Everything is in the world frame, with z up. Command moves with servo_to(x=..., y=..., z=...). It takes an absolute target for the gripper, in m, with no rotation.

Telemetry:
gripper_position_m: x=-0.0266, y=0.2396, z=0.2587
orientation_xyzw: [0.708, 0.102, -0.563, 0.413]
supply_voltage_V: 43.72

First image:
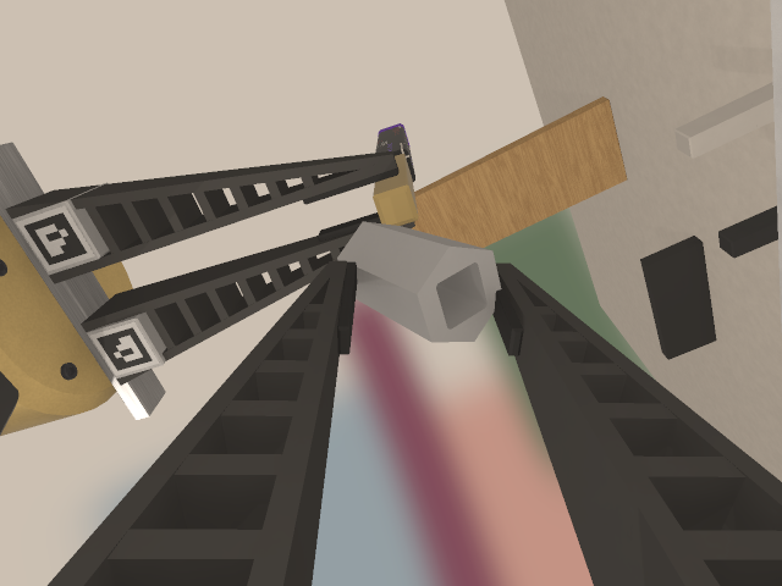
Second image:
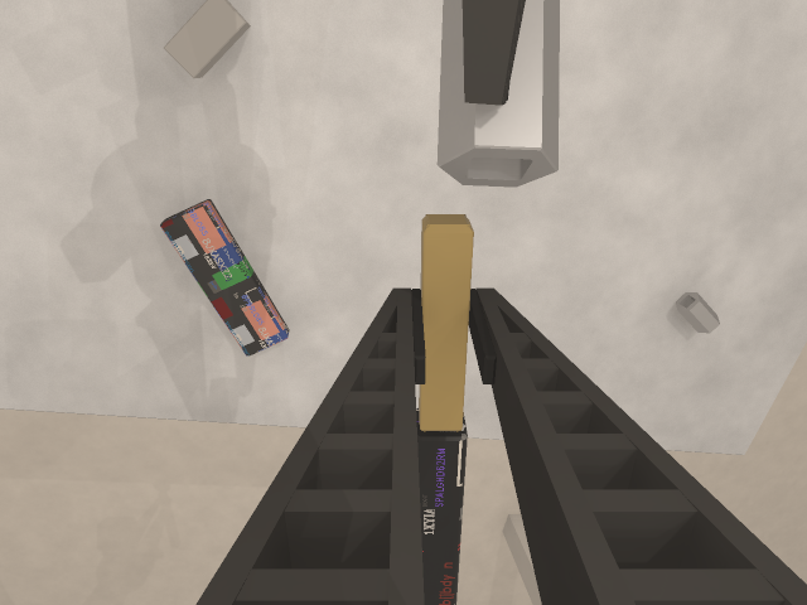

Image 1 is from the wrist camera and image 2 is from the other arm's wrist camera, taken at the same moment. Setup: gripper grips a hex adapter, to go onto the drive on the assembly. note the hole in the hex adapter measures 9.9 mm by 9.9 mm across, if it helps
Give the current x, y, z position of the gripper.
x=-0.0266, y=0.2396, z=0.2587
